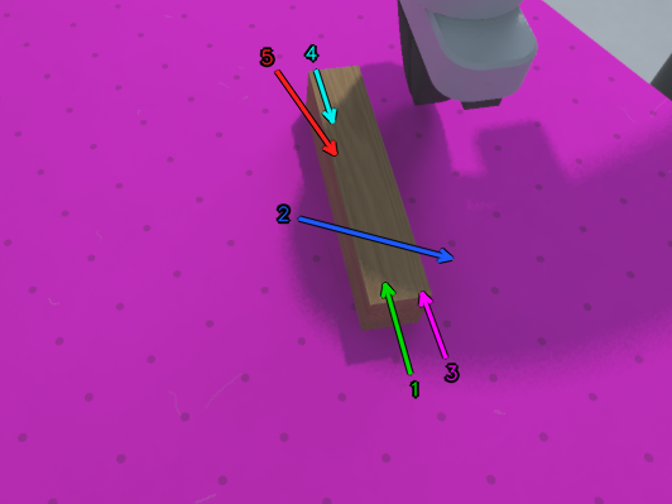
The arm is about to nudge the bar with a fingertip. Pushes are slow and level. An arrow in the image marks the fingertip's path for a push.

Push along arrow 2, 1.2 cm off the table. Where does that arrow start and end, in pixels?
From (300, 218) to (450, 258)

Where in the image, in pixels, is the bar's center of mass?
(360, 188)

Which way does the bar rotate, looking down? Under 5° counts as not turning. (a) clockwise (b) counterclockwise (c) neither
b
